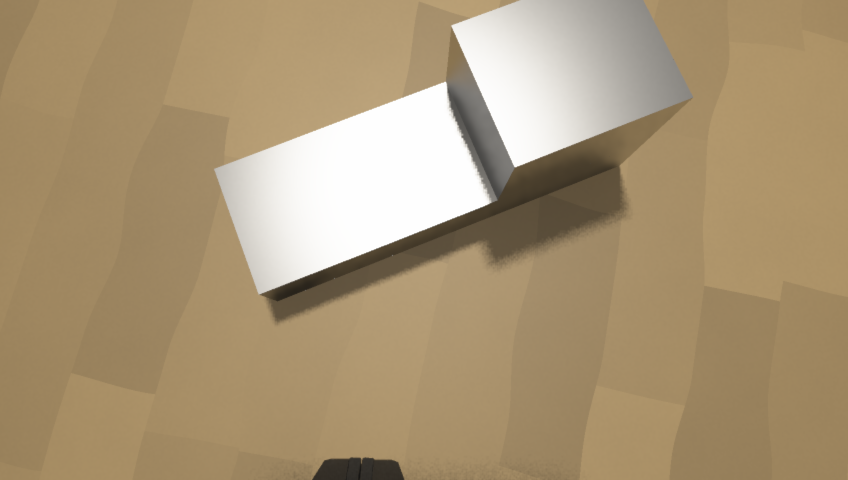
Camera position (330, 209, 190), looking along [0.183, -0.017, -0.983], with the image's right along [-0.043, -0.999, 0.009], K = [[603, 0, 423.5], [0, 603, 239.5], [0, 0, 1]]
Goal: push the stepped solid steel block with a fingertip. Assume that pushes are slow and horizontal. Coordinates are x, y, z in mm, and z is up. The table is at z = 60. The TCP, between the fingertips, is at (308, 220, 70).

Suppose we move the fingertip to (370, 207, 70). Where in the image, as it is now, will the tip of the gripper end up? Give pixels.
(420, 154)

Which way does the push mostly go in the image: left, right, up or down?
up

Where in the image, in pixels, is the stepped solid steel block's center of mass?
(471, 142)

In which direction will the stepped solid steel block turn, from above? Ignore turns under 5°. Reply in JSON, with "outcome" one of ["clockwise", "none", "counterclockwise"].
{"outcome": "clockwise"}
